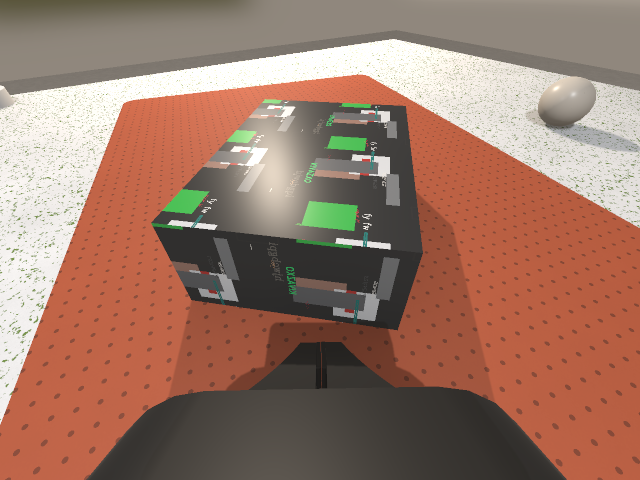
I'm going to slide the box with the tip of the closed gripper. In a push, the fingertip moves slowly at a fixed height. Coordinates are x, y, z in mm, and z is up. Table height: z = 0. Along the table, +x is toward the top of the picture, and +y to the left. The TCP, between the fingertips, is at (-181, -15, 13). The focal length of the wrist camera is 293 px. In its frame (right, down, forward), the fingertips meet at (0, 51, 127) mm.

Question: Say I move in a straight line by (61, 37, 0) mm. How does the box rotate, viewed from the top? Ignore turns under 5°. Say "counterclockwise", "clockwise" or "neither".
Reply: clockwise

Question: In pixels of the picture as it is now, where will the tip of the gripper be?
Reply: (257, 255)

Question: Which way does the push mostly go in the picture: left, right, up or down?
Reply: up

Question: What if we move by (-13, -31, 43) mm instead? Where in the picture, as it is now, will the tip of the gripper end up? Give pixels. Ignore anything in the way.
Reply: (424, 333)

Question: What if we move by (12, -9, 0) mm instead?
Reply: (340, 332)

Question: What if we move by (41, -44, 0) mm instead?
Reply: (403, 282)

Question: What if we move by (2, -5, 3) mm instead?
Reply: (332, 350)

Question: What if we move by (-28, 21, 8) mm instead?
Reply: (260, 428)
